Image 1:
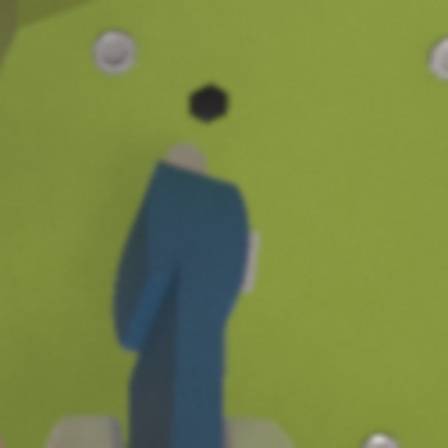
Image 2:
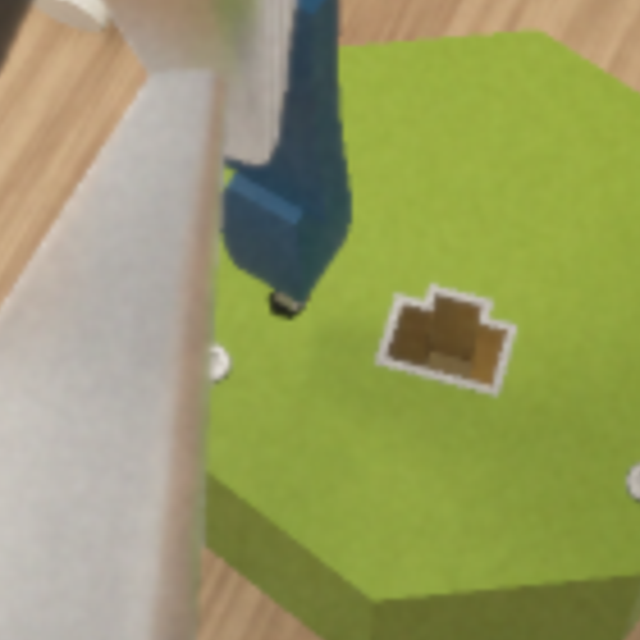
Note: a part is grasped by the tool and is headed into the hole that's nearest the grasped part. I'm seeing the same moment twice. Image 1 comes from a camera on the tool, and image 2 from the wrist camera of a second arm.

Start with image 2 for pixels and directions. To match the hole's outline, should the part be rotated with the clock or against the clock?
against

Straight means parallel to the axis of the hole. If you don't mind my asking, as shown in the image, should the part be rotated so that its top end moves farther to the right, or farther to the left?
Its top end should move 2° farther to the right.

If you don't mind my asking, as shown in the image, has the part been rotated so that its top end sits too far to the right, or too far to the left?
Its top end sits 2° too far to the left.

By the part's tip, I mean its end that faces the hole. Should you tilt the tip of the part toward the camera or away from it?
toward

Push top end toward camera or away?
away

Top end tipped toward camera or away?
toward

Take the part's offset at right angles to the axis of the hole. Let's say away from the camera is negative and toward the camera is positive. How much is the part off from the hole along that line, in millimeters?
+3 mm

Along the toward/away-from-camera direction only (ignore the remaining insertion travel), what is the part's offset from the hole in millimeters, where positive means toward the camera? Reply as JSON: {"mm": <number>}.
{"mm": 3}

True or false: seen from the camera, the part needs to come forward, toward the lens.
False

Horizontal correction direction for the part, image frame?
left

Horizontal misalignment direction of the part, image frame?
right

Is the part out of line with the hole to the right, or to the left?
right
